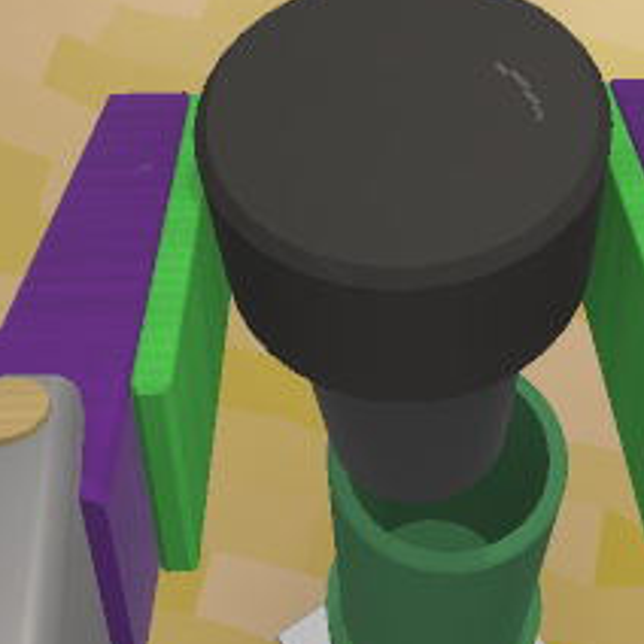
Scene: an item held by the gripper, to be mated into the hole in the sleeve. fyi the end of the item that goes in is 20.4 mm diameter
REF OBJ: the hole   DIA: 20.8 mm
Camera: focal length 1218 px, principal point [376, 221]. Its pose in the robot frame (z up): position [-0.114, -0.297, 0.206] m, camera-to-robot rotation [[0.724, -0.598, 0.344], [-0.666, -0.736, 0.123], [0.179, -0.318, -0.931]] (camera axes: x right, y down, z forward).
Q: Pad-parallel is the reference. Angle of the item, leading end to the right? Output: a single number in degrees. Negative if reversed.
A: 2
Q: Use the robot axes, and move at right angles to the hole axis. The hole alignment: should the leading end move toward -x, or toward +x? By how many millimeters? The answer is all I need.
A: 2 mm +x
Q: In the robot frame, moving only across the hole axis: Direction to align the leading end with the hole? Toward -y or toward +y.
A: -y
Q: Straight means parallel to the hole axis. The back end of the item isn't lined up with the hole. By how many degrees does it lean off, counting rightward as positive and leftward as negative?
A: -3°
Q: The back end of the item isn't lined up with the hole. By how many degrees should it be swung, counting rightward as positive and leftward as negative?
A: +3°
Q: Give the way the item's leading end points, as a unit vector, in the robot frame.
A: [-0.04, -0.37, -0.93]
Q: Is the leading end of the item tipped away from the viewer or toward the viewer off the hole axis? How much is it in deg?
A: 1 degree toward
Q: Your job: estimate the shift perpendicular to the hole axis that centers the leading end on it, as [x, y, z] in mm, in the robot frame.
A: [1.9, -2.6, 0.8]
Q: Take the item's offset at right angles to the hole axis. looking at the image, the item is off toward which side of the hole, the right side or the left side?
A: the left side
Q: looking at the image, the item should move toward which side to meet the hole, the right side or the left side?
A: the right side
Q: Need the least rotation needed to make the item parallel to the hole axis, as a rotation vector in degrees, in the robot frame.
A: [3, 1, 0]
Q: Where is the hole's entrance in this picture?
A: [447, 453]
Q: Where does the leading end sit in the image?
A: [416, 419]
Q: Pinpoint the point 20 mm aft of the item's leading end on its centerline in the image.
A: [411, 309]
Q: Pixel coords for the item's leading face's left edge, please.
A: [328, 413]
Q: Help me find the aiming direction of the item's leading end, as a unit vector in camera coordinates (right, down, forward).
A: [0.05, 0.59, 0.80]
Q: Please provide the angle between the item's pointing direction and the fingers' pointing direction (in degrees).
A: 71
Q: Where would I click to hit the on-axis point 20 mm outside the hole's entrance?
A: [456, 358]
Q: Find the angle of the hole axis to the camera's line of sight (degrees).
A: 24
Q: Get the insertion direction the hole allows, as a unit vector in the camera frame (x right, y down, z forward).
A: [0.01, 0.57, 0.82]
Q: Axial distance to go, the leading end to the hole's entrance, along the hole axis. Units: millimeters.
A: 7 mm
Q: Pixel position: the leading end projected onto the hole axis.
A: [449, 425]
